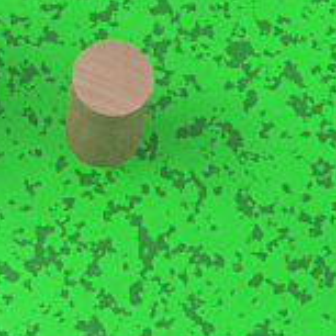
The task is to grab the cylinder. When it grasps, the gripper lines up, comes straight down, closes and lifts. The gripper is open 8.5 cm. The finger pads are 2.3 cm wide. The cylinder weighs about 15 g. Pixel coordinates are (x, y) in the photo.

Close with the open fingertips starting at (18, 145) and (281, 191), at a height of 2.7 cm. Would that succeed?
No
